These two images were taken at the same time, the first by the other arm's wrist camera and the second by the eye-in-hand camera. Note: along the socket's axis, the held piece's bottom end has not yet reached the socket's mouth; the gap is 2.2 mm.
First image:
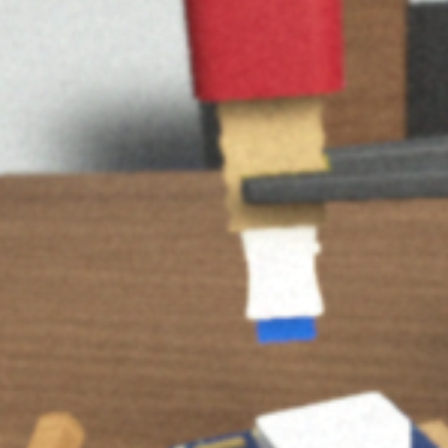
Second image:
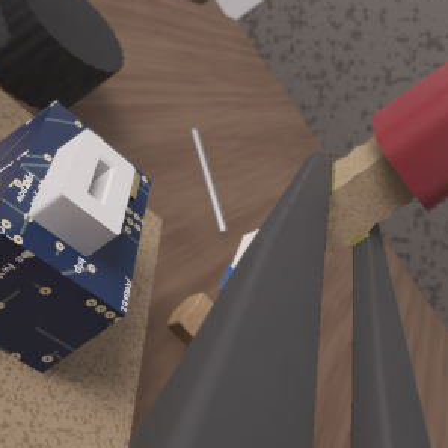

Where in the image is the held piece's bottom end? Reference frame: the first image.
(286, 338)
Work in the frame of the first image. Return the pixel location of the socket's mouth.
(331, 421)
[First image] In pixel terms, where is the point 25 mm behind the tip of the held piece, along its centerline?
(278, 220)
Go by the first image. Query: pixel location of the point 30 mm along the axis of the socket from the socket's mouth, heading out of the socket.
(322, 257)
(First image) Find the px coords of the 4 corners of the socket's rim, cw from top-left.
(295, 424), (361, 410), (368, 417), (301, 432)
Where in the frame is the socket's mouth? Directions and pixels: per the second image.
(102, 178)
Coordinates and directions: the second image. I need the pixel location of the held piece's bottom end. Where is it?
(227, 281)
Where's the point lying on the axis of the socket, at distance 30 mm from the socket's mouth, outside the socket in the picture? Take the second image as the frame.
(216, 96)
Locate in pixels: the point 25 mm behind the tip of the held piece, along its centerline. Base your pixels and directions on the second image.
(313, 221)
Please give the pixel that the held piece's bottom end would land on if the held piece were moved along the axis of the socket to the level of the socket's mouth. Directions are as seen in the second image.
(219, 286)
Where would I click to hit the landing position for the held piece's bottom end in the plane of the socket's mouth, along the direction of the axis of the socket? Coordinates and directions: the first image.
(287, 348)
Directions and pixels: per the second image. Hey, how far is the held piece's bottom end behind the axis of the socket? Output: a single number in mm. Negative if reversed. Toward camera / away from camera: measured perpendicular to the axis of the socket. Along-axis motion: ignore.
+14.0
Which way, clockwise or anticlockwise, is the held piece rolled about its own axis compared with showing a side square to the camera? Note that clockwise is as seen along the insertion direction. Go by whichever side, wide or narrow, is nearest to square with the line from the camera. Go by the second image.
Anticlockwise
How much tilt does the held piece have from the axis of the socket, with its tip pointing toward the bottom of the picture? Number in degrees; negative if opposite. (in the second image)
0
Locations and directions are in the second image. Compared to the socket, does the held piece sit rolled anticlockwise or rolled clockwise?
Clockwise
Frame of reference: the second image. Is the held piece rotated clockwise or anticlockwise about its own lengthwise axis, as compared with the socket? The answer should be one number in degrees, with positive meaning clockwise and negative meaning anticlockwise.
+18
